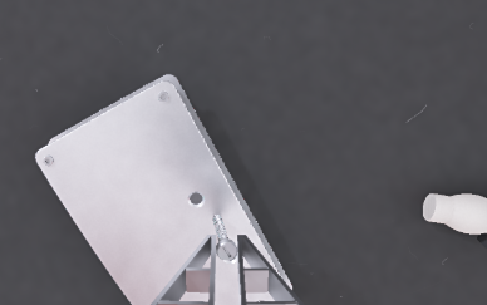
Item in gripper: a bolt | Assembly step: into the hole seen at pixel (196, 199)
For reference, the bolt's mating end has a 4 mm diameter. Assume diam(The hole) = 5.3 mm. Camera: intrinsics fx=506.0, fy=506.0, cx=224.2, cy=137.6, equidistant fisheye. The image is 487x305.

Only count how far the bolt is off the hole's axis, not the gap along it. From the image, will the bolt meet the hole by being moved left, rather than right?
Yes
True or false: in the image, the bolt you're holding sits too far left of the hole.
False
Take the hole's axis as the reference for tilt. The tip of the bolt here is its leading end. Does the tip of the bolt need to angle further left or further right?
Further right
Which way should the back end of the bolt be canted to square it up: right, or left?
It should be canted left.
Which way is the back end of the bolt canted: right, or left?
It's canted right.
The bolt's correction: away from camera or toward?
Toward the camera.
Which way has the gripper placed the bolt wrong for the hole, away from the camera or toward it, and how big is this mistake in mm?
Away from the camera, 8.3 mm.
